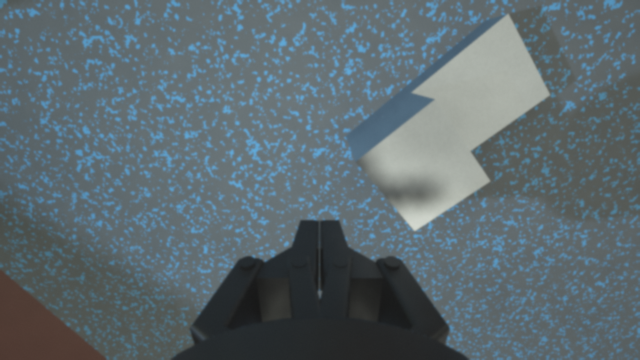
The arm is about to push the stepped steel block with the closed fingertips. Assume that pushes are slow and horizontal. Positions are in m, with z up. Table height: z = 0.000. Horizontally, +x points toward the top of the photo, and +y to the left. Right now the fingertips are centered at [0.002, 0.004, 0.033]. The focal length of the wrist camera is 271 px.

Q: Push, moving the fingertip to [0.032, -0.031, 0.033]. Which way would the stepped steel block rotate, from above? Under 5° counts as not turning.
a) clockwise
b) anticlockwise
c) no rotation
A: c
